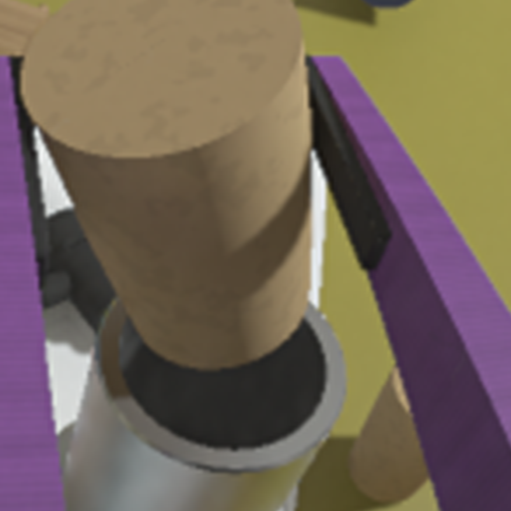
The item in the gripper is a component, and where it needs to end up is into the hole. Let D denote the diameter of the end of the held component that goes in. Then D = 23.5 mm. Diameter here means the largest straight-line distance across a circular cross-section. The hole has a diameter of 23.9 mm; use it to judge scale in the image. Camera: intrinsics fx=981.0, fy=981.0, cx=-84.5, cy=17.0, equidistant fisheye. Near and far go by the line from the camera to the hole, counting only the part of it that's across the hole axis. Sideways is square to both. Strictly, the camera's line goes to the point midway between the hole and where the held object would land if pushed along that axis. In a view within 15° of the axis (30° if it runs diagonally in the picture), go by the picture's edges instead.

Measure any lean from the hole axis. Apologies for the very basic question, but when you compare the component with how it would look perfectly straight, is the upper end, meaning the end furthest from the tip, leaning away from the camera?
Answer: No
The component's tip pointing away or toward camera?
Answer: away
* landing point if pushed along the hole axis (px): (212, 310)
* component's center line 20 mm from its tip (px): (191, 173)
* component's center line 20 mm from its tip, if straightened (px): (263, 160)
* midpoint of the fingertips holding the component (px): (160, 71)
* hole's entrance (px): (224, 357)
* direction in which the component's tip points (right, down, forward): [0.35, 0.76, 0.55]
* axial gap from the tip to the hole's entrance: 3.8 mm
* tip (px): (220, 289)
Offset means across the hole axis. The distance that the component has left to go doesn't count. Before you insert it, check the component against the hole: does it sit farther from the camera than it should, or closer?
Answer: Farther
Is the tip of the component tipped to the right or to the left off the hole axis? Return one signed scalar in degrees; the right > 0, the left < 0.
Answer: +18.1
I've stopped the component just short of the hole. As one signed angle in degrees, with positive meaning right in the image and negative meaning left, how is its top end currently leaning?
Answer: -18.1°
